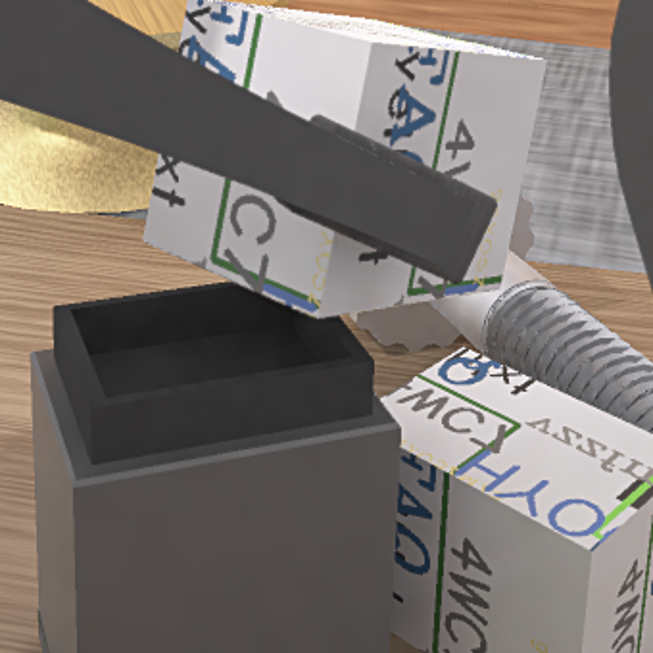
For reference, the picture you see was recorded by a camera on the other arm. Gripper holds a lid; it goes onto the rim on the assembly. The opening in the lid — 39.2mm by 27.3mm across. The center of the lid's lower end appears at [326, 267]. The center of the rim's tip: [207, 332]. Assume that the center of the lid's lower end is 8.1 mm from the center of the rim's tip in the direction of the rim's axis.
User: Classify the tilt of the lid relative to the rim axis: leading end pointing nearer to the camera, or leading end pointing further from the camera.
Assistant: nearer

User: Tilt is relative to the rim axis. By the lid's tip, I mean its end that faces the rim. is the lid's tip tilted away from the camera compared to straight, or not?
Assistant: no

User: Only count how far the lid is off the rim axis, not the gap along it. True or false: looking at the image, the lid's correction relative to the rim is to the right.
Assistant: False

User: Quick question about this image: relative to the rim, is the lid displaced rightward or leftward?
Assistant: It's displaced rightward.

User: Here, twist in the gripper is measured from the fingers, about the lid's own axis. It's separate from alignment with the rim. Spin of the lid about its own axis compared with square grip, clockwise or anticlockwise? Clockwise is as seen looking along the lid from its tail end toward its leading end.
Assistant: anticlockwise

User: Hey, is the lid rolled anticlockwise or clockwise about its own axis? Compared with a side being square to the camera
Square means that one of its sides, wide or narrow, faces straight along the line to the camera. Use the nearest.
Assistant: clockwise

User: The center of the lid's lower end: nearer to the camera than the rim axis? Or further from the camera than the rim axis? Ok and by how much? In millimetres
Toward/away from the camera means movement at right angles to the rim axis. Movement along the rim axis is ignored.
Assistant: further, 4.7 mm

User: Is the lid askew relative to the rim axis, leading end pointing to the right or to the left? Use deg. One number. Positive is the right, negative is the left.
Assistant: -10

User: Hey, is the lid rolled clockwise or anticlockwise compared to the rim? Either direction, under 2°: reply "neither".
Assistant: anticlockwise

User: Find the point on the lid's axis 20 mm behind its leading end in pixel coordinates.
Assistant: [353, 128]

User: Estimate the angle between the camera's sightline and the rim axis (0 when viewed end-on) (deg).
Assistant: 60°

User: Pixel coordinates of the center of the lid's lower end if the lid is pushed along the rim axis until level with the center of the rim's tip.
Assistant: [324, 318]

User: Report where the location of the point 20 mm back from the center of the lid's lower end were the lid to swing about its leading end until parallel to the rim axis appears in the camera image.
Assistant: [331, 134]
